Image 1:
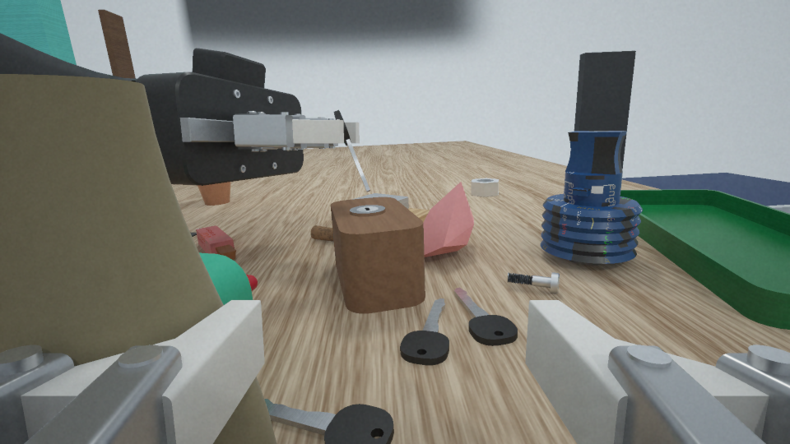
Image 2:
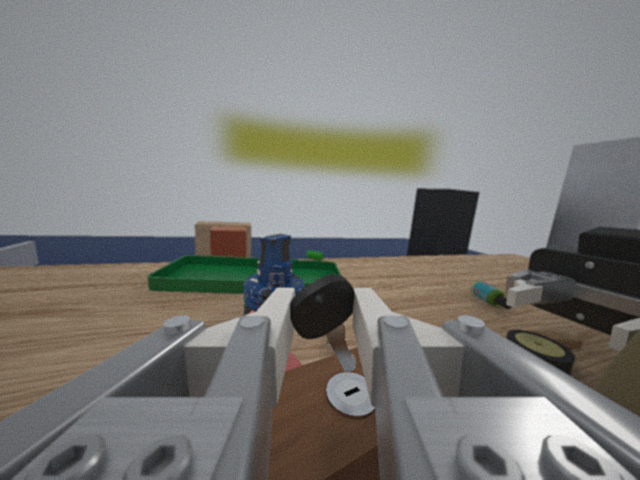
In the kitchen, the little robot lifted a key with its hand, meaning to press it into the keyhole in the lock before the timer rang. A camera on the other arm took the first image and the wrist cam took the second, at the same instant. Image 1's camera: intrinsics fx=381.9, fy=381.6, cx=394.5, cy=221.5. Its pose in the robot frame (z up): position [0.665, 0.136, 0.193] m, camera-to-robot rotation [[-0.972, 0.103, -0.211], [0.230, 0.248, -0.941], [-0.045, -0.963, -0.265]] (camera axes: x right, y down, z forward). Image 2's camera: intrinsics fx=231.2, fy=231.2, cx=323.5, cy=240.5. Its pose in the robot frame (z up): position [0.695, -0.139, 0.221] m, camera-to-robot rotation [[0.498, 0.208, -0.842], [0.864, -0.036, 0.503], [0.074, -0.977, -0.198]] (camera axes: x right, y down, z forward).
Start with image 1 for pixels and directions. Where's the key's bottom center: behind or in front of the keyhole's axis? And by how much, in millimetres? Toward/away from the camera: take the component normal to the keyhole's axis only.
0.3 mm behind

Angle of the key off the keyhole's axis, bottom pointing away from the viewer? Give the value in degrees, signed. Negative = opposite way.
-30

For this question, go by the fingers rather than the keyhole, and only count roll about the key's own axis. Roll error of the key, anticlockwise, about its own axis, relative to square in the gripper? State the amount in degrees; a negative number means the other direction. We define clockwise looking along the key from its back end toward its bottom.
+28

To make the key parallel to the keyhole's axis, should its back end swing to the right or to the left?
right

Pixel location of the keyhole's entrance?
x=367, y=209

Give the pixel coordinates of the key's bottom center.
x=368, y=191

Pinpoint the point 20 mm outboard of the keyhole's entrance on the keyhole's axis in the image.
x=365, y=175

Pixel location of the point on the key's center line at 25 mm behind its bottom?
x=353, y=154

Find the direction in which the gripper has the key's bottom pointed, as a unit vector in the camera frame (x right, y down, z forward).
[0.38, 0.90, -0.22]

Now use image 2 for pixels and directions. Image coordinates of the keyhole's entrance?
x=351, y=391

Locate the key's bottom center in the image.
x=352, y=367

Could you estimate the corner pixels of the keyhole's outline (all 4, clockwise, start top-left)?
x=343, y=392, x=357, y=386, x=360, y=390, x=346, y=397

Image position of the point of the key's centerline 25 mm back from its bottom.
x=338, y=338

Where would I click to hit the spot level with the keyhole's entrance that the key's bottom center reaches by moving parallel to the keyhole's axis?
x=349, y=389

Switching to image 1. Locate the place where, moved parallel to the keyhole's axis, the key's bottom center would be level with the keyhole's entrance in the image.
x=369, y=208
